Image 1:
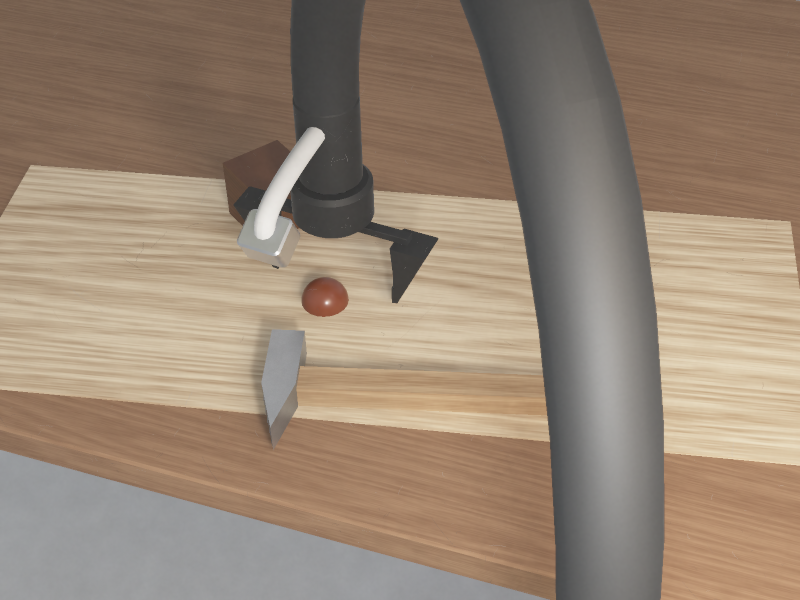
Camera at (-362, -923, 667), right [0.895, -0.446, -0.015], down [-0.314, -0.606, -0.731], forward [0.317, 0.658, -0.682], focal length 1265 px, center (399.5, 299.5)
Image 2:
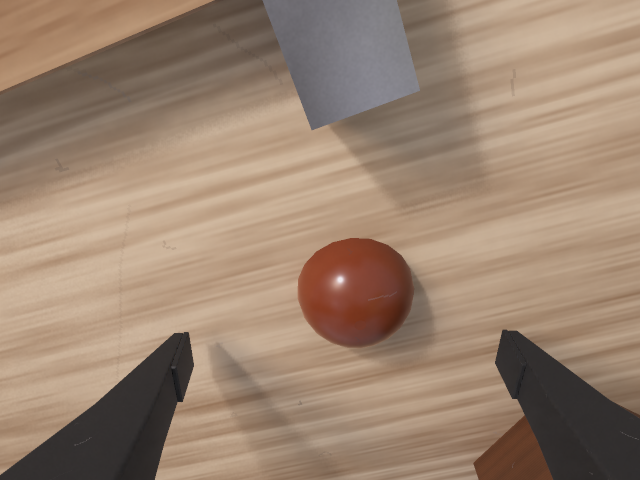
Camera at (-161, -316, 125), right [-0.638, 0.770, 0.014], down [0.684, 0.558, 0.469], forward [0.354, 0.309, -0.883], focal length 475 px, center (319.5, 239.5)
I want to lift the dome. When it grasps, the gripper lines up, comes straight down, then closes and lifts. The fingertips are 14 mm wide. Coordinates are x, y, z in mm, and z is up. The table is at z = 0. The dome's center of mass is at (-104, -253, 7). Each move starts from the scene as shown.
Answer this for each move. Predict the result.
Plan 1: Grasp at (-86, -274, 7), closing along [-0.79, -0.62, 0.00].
The fingers miss it, and close on air.
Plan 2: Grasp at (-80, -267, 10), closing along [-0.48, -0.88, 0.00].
The fingers miss it, and close on air.
